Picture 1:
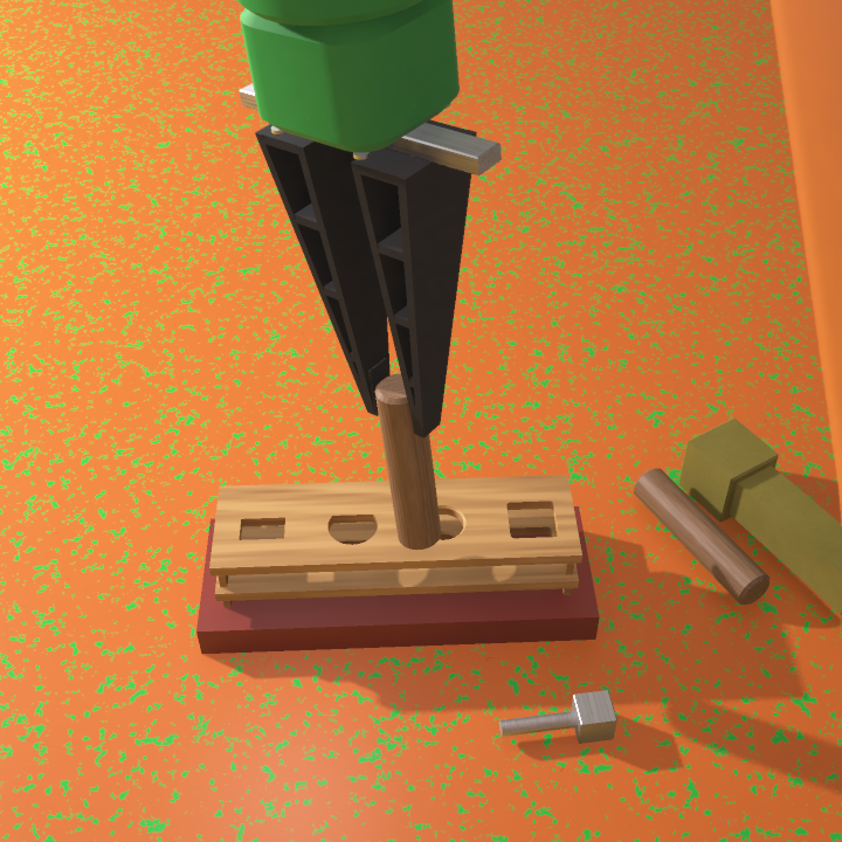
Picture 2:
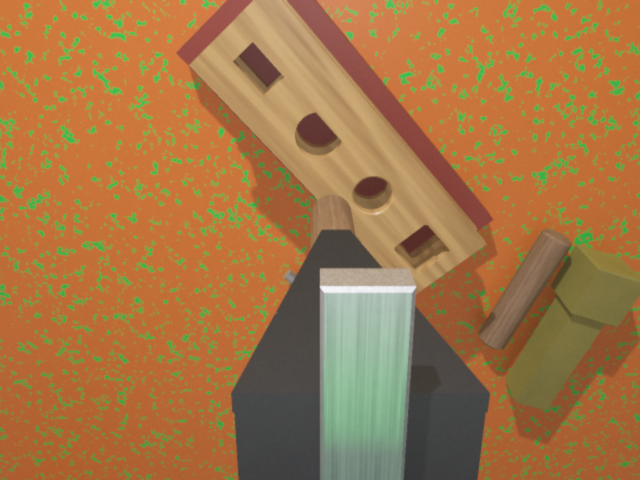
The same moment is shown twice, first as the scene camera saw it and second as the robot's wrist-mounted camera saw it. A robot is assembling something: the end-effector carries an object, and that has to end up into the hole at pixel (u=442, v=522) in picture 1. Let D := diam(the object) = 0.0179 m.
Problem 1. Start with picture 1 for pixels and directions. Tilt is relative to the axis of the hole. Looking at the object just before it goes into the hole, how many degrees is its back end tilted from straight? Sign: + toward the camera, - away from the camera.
-4°
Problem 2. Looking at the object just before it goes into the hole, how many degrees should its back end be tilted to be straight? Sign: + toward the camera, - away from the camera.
+4°
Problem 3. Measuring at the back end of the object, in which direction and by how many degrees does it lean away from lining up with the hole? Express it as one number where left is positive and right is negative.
+5°
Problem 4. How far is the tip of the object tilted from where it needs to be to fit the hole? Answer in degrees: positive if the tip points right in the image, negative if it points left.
+5°
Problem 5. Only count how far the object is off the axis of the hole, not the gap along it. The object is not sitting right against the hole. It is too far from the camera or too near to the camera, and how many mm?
Too near to the camera, by 17.6 mm.
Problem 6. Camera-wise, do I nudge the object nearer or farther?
farther
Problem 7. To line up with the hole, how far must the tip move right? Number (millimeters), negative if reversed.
9.6
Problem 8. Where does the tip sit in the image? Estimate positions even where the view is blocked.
[419, 536]
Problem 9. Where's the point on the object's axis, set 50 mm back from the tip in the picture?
[407, 444]
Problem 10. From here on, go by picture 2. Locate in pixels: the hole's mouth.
[372, 195]
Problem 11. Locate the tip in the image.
[331, 212]
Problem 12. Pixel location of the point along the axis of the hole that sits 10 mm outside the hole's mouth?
[375, 204]
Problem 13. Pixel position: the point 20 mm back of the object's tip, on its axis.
[332, 226]
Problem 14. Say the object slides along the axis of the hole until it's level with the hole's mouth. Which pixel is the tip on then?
[330, 203]
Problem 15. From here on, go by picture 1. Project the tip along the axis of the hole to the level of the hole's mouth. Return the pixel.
[420, 554]
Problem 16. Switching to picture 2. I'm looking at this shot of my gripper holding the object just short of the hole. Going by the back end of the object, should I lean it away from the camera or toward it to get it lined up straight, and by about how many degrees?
Away from the camera, 6°
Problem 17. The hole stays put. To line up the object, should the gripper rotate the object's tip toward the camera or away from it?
Rotate the tip 6° toward the camera.
